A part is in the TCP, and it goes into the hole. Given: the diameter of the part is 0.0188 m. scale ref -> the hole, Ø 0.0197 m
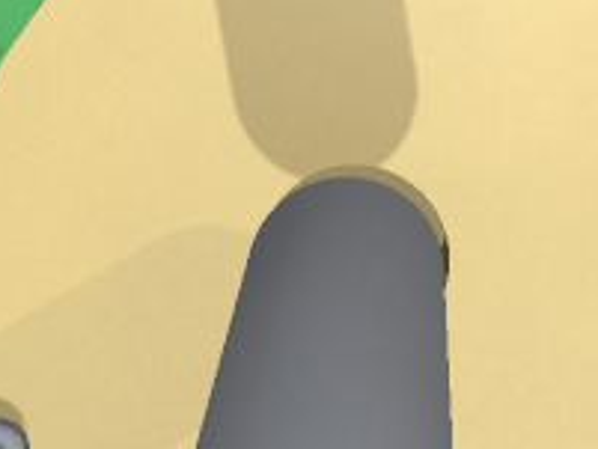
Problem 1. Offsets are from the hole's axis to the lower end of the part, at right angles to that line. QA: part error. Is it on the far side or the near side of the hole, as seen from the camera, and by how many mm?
Near side, 2.3 mm
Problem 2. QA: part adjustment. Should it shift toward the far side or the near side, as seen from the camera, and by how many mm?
Far side, 2.3 mm
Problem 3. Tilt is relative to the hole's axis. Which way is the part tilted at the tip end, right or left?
Left
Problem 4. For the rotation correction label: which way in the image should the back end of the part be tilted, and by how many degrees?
Left, 2°
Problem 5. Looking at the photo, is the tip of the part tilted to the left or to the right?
To the left.
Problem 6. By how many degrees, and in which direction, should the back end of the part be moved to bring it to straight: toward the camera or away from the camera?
2°, toward the camera
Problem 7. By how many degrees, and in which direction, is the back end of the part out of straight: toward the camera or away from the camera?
2°, away from the camera
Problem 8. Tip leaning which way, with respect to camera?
Toward the camera.
